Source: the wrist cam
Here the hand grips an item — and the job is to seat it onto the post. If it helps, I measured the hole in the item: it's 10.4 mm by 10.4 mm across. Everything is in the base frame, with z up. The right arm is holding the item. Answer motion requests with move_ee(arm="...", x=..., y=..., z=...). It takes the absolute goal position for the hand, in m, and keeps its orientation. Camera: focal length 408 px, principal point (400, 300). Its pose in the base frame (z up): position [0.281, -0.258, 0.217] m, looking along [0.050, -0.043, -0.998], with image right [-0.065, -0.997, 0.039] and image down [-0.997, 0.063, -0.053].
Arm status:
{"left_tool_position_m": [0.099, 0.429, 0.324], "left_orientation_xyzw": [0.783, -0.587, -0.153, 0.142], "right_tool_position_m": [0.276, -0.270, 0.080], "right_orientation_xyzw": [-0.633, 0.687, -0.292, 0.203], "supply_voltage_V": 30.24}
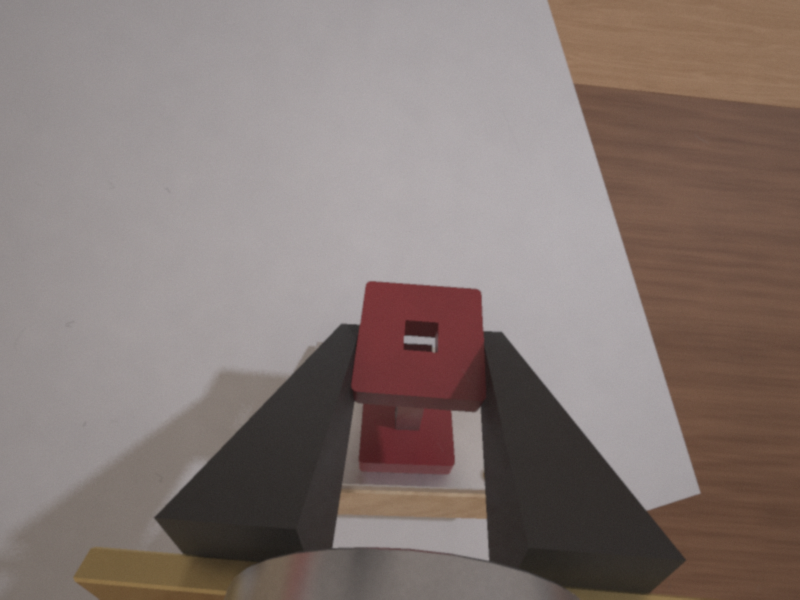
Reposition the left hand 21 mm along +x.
move_ee(arm="left", x=0.120, y=0.429, z=0.324)
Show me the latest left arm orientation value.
[0.783, -0.587, -0.153, 0.142]
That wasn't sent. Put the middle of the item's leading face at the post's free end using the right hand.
move_ee(arm="right", x=0.274, y=-0.270, z=0.077)
